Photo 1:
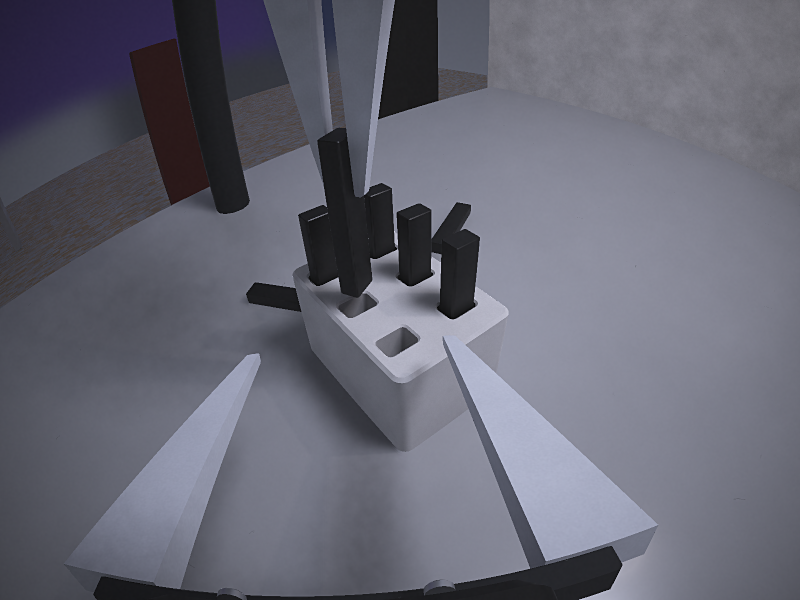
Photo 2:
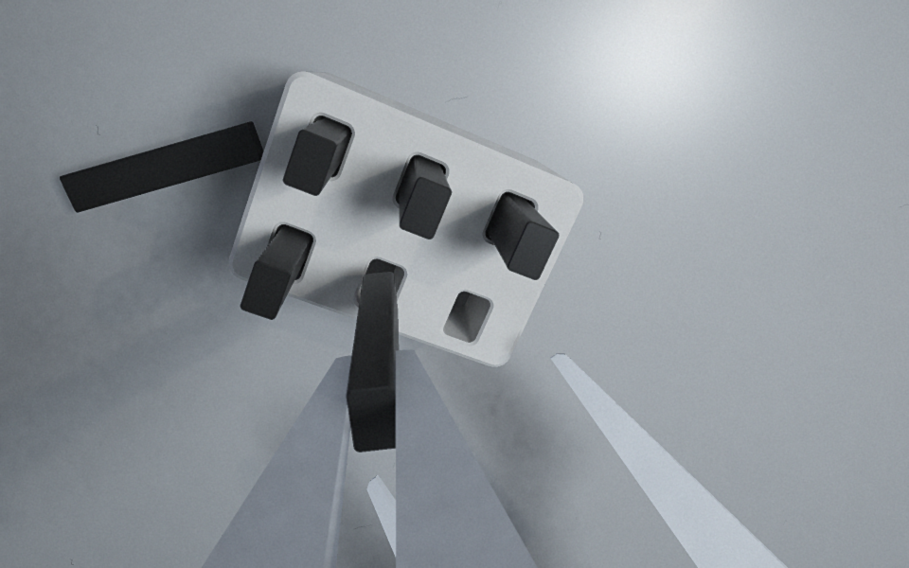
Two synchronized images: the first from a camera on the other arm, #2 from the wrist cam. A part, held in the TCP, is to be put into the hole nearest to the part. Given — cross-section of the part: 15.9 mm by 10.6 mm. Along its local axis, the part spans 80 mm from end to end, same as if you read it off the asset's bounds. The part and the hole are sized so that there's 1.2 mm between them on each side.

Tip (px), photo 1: (357, 286)
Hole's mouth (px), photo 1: (357, 303)
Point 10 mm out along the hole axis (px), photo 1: (355, 289)
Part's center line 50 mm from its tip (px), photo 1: (345, 199)
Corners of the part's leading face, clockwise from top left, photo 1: (355, 274), (373, 279), (358, 298), (340, 293)
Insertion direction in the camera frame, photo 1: [0.04, 0.75, 0.66]
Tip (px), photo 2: (380, 294)
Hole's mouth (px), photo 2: (380, 286)
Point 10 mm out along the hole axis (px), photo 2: (379, 296)
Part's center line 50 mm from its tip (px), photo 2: (377, 360)
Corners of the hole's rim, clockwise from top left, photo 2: (372, 257), (406, 270), (388, 315), (354, 303)
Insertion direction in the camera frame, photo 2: [-0.08, -0.31, 0.95]
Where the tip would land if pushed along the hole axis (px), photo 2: (381, 284)
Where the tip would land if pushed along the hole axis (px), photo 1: (359, 303)

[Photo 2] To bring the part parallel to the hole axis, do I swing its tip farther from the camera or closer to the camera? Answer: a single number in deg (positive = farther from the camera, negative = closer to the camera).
1.2

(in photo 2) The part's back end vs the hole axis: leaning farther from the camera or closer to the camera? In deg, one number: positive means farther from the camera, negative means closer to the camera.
1.2

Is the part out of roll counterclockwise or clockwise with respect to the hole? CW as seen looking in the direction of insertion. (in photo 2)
Counterclockwise

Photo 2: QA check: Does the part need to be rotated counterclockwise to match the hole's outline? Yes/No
No

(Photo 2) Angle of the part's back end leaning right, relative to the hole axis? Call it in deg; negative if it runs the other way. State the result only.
0.6

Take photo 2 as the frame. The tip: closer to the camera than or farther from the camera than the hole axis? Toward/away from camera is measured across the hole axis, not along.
Closer
